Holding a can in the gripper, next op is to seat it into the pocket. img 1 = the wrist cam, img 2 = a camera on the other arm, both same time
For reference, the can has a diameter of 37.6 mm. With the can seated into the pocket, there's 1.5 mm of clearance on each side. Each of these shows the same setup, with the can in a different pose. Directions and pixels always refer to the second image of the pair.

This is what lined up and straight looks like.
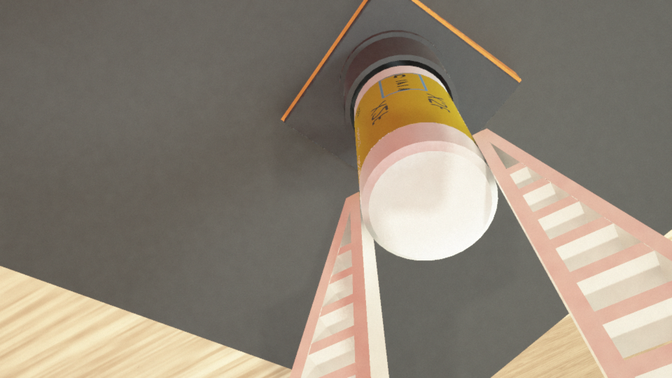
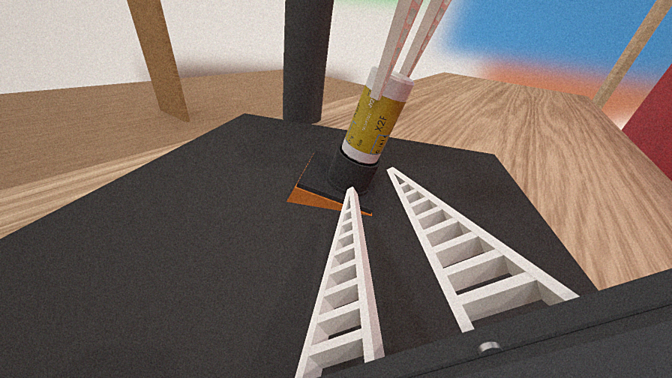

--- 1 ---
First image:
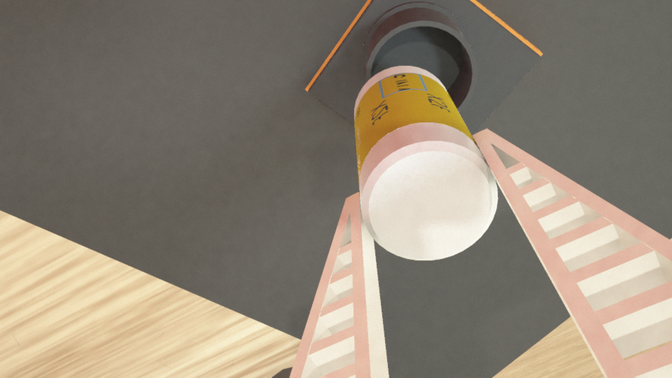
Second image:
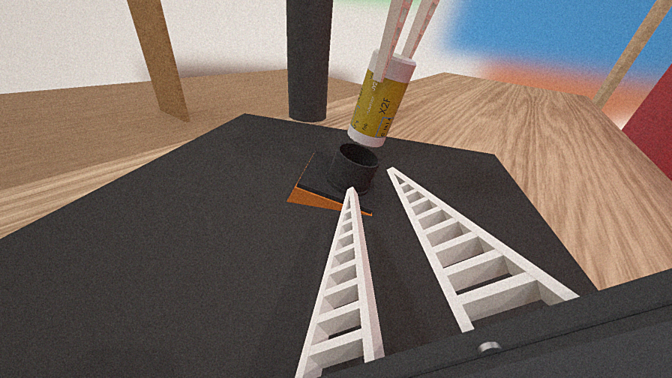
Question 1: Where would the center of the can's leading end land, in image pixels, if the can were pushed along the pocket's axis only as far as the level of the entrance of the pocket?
(360, 149)

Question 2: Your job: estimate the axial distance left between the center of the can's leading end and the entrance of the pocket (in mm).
12 mm

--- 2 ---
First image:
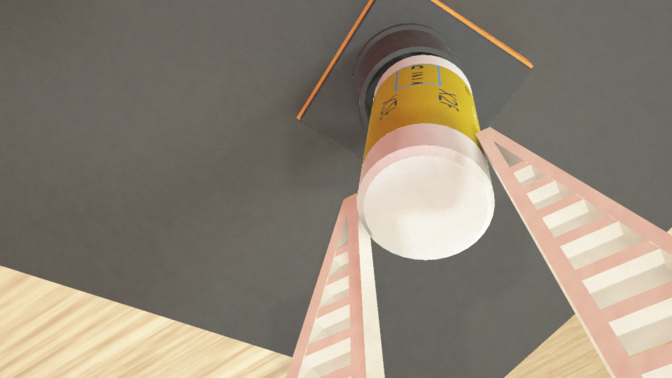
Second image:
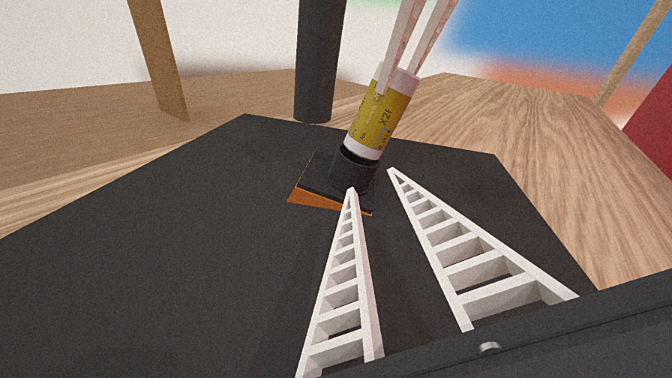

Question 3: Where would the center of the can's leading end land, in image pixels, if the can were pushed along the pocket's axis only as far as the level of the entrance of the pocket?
(358, 155)

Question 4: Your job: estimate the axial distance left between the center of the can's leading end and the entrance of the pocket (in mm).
5 mm

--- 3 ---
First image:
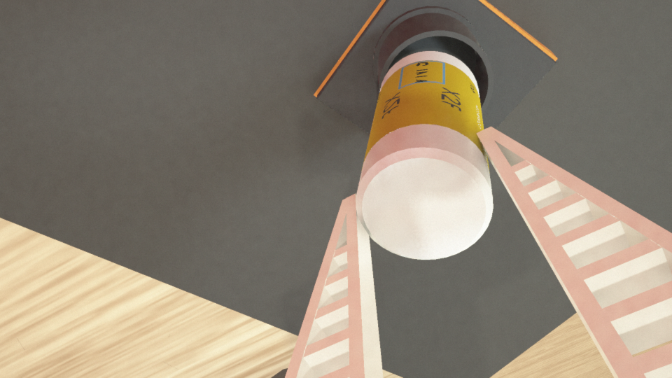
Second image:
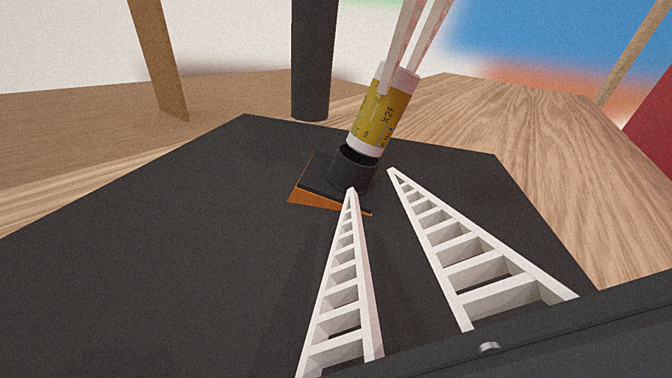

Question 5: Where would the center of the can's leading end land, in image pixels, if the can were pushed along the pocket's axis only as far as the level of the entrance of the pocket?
(360, 153)

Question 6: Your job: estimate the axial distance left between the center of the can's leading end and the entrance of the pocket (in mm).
5 mm
